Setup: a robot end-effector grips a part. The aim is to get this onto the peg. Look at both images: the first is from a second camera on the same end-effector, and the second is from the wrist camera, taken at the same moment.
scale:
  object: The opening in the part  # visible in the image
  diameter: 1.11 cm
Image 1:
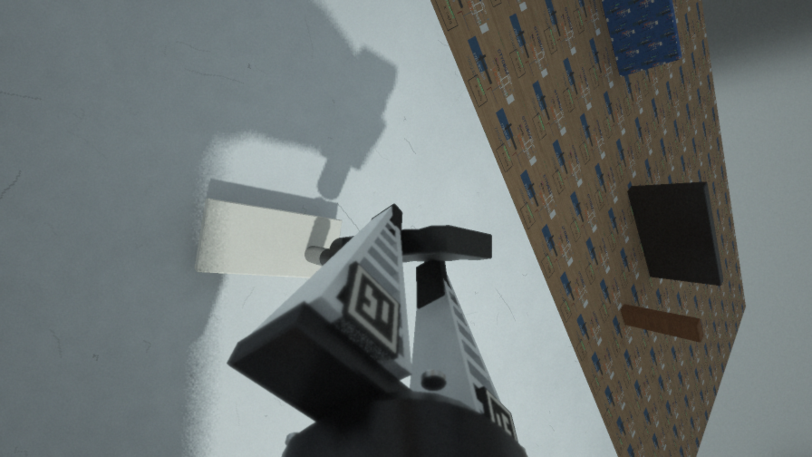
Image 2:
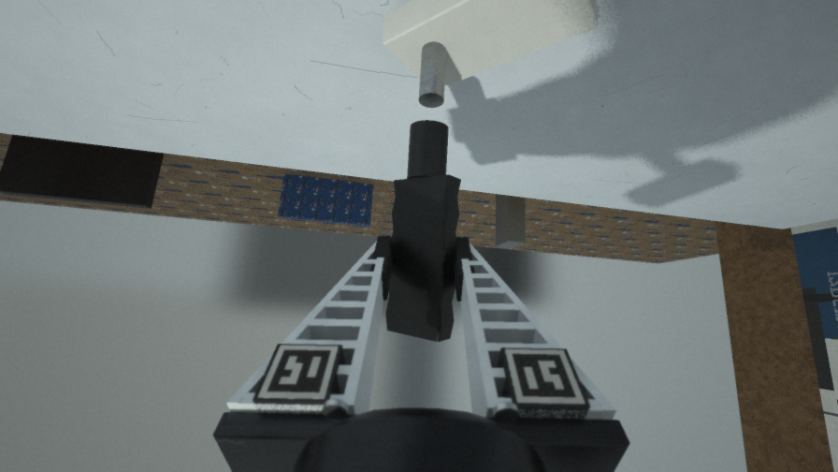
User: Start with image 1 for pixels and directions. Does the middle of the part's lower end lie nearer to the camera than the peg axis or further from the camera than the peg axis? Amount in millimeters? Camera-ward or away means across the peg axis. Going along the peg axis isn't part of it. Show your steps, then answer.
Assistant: Image 1: leading end at (342,252), peg at (328,258)
Image 2: leading end at (429,127), peg at (431,100)
Let g be the gap along the axis, d the offset away from image 1's camera, and s the offset downward in image 1
s ≈ -4.8 mm
In image 1 it looks 6.2 mm out along the axis: 0.41 g + 0.91 d + 0.03 s = 6.2
In image 2 it looks 10.6 mm out along the axis: 0.83 g + 0.27 d - 0.48 s = 10.6
Solving: g = 9.1 mm, d = 2.9 mm
So: further, 2.9 mm

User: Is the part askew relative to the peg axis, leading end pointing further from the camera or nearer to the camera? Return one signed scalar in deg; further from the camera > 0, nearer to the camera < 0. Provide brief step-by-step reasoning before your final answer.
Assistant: If it were straight, the part would be seen about 26° from end-on
It's seen about 32° from end-on
Its tail end leans 32 - 26 = 6° further from the camera, so its leading end points nearer to the camera
So: -6
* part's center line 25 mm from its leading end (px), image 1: (368,250)
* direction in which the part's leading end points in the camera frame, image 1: [-0.67, 0.09, 0.73]
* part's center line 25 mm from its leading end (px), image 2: (426,184)
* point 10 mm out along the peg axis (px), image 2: (430,122)
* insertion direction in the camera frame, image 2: [0.06, -0.97, 0.22]
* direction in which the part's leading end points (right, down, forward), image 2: [0.06, -1.00, 0.05]
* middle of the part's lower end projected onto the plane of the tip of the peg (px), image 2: (430,108)
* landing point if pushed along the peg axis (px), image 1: (335,251)
